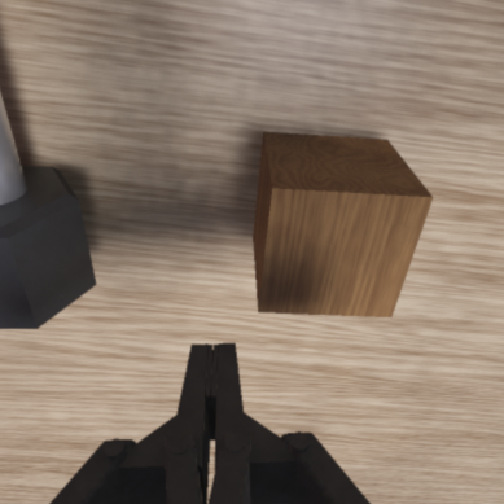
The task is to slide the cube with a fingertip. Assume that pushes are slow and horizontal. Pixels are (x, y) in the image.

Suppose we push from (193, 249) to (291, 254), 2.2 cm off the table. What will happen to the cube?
It slides, and turns counterclockwise by about 30° (seen from above).
